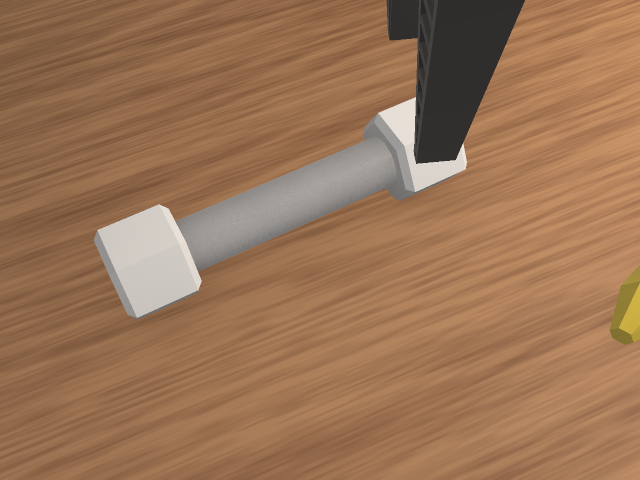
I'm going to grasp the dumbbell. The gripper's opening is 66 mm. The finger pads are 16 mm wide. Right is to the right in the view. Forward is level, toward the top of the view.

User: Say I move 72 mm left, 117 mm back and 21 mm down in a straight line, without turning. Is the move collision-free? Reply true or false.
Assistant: true
